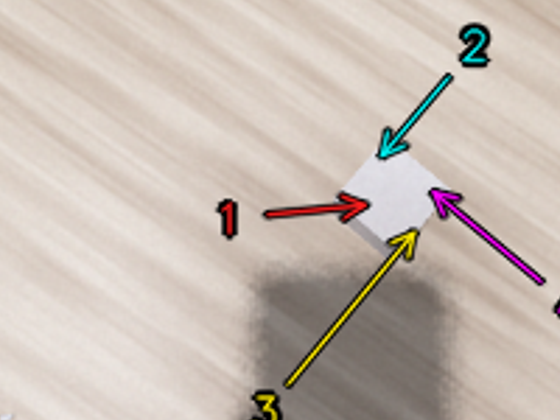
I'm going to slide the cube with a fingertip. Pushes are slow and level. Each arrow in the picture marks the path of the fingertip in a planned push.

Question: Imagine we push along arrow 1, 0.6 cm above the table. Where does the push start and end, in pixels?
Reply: From [267, 214] to [364, 205]

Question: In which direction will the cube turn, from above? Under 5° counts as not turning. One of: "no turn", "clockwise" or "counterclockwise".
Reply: no turn
